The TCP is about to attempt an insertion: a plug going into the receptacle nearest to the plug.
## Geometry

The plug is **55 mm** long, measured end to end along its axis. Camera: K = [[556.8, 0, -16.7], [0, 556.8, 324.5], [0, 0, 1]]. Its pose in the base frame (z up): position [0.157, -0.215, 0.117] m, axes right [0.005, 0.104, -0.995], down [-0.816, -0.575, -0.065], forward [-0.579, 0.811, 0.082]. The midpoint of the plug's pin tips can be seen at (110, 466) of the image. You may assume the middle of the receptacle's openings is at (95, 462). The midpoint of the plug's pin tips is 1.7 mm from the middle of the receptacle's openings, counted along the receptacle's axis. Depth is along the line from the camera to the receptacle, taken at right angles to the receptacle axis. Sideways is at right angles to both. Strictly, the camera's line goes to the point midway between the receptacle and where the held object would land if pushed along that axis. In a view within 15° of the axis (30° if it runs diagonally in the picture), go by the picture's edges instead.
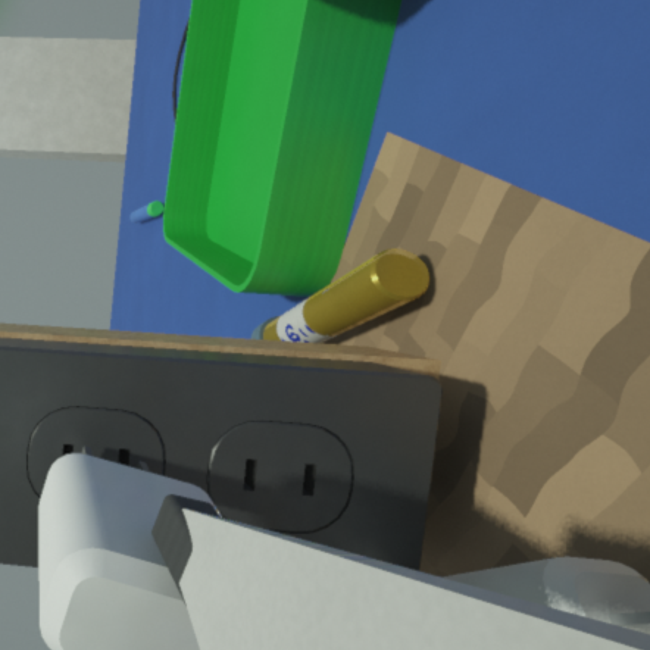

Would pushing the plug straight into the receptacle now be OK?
No. Tilt the plug's back end 2.2° right and 4.8° to the near side, pivoting on its leading end. Twist it 11.6° counterclockwise, as seen from its back end. Shift the plug 3 mm left and 1 mm to the near side. Then push it straight in.
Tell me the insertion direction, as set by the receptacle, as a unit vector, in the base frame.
[-0.51, 0.86, 0.00]
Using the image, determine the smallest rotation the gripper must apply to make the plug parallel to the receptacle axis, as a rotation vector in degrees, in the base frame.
[0, 0, 5]
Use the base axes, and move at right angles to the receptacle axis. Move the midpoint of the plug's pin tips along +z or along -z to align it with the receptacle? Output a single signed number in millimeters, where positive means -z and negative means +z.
-3
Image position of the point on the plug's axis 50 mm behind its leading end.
(158, 616)
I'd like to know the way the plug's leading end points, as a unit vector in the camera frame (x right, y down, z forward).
[0.09, -0.17, 0.98]
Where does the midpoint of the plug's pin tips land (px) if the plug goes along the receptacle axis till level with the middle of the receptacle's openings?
(109, 463)
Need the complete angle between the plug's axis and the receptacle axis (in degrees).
5.2°
